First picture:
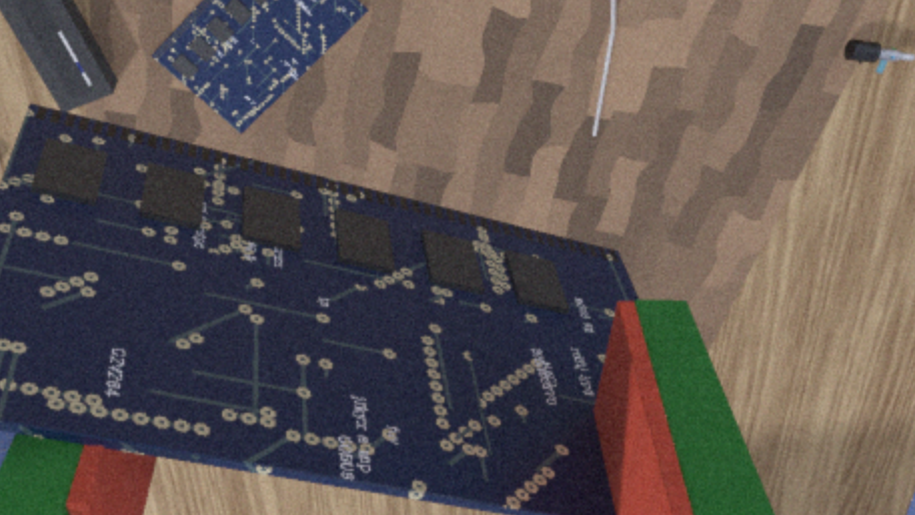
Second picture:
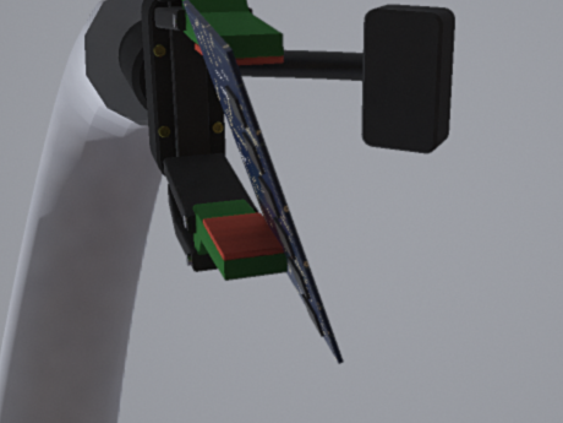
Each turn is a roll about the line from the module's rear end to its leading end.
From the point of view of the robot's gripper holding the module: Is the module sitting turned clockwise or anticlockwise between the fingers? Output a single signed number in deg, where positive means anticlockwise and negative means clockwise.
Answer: -19
